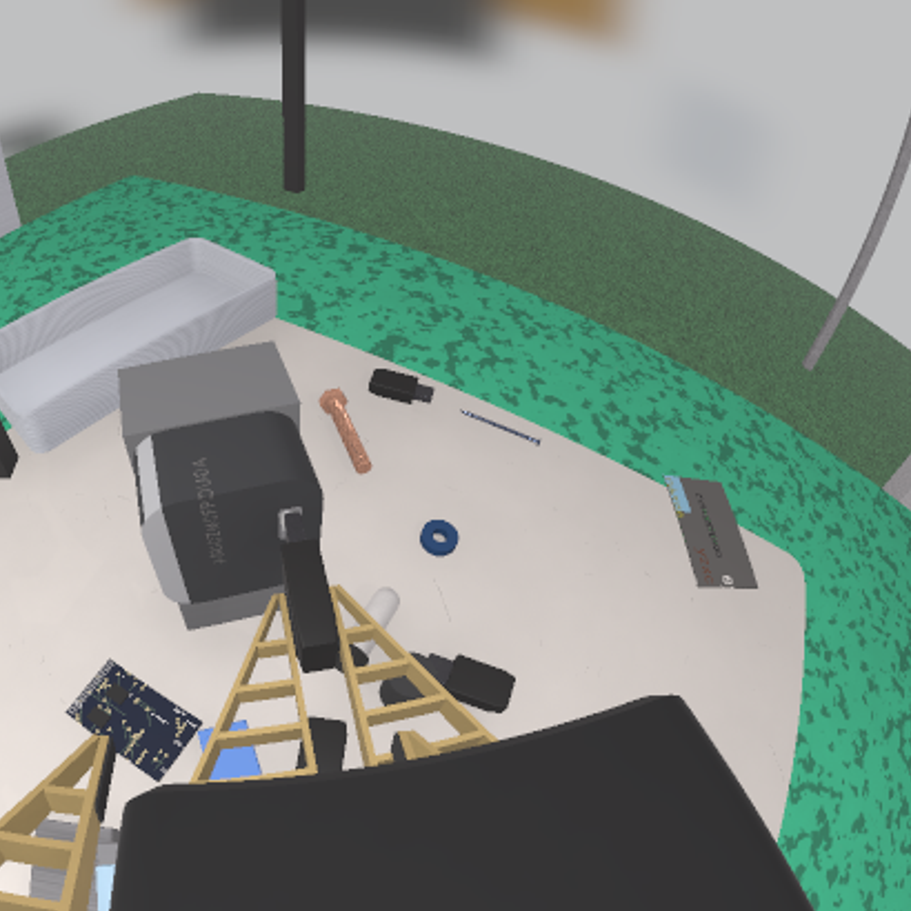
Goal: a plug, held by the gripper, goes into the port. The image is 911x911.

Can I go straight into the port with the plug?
Not yet. Swing the plug's back end 6 degrees right and 4 degrees away from the camera, pivoting on its leading end. Shift the plug 0.5 mm left and 0.5 mm towards the camera. Then guide it straight in.
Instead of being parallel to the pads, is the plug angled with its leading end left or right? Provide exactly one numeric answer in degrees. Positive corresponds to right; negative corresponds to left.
0
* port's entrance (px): (289, 523)
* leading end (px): (292, 525)
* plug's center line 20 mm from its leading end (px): (304, 584)
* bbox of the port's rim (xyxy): [281, 508, 298, 537]
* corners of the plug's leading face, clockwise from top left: (283, 513), (300, 511), (300, 537), (285, 539)
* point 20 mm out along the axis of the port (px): (309, 582)
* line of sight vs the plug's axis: 52 degrees
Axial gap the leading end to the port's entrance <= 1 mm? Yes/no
yes
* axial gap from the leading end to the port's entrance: 0.7 mm
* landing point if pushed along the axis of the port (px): (291, 523)
